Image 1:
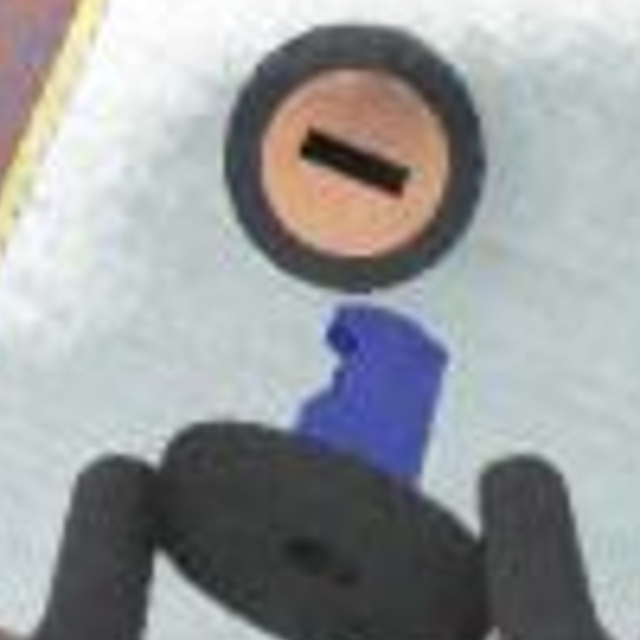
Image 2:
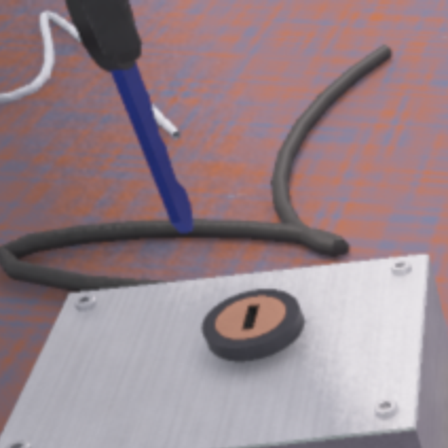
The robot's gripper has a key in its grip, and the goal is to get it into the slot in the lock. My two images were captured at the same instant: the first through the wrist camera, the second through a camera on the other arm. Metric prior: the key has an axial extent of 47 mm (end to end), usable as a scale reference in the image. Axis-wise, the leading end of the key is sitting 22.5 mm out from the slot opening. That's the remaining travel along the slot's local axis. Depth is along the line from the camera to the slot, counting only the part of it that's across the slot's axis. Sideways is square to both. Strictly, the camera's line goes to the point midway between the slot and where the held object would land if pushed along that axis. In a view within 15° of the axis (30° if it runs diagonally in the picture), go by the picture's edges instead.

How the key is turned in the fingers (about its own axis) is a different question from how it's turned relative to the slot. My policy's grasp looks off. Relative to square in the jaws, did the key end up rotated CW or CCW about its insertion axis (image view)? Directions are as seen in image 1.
CW
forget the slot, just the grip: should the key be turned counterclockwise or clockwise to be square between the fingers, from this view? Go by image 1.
counterclockwise
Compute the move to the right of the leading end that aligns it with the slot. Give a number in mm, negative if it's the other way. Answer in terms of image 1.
-2
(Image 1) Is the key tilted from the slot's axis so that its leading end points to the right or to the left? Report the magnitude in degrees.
Right, 7°
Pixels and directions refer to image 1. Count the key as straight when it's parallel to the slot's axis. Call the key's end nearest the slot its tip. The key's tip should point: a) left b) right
a
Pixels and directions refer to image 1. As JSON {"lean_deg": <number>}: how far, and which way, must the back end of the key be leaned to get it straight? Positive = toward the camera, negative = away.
{"lean_deg": -3}
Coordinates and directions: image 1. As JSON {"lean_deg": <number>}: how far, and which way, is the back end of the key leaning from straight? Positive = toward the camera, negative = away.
{"lean_deg": 3}
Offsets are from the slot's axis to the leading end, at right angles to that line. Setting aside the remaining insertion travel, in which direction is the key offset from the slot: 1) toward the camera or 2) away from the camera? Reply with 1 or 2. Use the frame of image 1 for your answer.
2
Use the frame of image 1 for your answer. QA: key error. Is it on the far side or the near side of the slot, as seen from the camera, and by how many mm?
Far side, 5 mm
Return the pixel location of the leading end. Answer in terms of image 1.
[392, 326]
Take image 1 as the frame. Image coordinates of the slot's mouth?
[354, 162]
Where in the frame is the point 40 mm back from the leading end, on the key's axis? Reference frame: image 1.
[318, 565]
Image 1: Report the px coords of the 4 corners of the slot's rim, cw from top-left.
[308, 125], [413, 169], [400, 200], [295, 155]
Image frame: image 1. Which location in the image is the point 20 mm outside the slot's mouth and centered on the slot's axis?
[358, 247]
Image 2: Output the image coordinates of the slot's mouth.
[250, 317]
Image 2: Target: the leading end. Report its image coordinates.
[187, 229]
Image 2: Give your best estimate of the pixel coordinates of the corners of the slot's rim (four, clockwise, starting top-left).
[248, 305], [260, 304], [253, 329], [241, 330]
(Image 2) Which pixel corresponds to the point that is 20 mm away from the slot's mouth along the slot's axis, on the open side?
[213, 228]
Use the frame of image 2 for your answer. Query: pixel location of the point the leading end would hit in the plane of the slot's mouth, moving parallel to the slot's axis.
[231, 330]
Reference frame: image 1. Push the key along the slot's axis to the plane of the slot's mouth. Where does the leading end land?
[384, 222]
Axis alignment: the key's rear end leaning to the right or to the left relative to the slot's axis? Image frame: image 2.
Right
